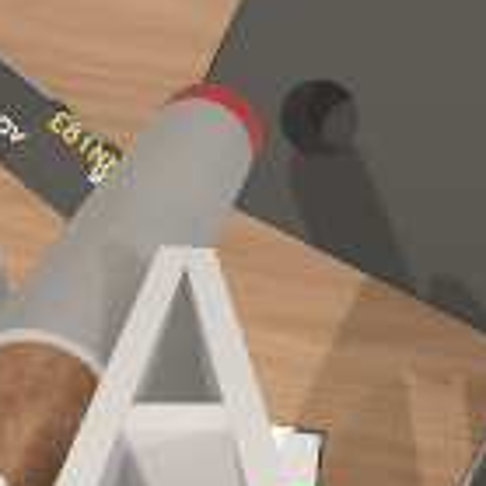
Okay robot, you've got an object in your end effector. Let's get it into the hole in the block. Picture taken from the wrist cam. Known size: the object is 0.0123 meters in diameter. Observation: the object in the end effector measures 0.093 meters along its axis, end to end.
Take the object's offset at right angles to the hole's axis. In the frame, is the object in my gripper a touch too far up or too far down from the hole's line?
up

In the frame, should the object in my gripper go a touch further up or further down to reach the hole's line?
down
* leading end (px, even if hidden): (209, 131)

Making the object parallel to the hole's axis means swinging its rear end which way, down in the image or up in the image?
up

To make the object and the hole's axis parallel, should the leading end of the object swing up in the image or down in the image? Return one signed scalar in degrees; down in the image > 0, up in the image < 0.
11
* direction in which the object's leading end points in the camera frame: [-0.02, -0.32, 0.95]

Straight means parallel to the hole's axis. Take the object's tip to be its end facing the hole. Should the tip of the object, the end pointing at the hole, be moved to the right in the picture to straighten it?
Yes

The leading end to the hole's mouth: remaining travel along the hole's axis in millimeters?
Unclear from nearly end-on: probably 57 to 82 mm. A side view would settle it.
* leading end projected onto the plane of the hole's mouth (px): (292, 109)
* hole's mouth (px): (319, 118)
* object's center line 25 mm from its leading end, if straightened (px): (157, 144)
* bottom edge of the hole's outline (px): (319, 157)
